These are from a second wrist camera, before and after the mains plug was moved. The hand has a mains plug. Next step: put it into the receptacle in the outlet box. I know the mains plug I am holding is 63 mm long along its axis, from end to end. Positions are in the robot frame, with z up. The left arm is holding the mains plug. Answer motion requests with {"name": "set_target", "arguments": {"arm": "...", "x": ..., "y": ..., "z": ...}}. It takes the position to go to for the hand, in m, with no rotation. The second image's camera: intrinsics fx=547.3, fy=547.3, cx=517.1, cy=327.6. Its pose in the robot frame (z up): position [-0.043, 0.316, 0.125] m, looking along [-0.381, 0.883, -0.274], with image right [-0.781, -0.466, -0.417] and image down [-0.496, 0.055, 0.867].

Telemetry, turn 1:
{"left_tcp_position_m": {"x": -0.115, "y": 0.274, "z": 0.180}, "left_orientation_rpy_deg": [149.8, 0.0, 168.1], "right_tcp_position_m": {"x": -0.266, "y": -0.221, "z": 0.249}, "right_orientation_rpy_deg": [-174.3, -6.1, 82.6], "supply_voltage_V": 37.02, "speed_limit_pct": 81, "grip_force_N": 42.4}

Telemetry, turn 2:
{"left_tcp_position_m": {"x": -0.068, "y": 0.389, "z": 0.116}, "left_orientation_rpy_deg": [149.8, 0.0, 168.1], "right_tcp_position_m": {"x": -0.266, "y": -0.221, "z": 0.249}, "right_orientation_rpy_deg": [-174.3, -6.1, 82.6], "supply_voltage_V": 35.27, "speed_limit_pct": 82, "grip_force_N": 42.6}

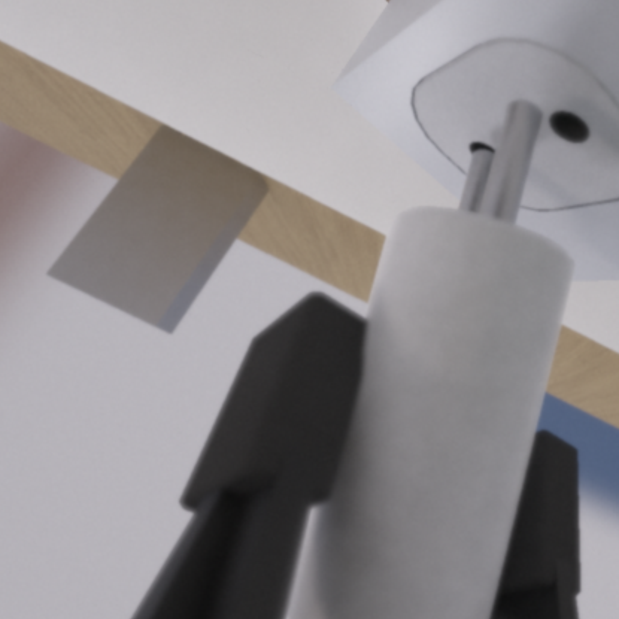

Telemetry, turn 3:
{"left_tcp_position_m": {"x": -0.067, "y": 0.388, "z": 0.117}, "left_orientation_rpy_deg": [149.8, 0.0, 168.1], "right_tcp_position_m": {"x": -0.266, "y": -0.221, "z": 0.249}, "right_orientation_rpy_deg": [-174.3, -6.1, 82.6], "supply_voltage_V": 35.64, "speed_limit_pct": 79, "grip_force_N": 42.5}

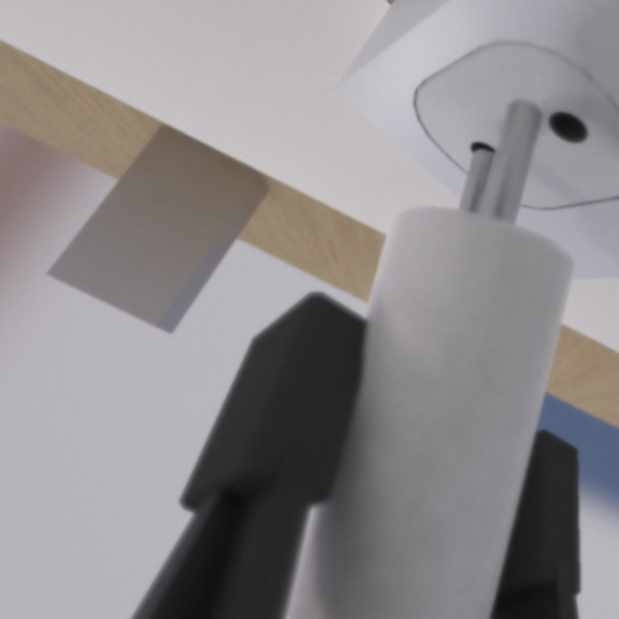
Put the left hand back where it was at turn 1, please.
{"name": "set_target", "arguments": {"arm": "left", "x": -0.115, "y": 0.274, "z": 0.180}}
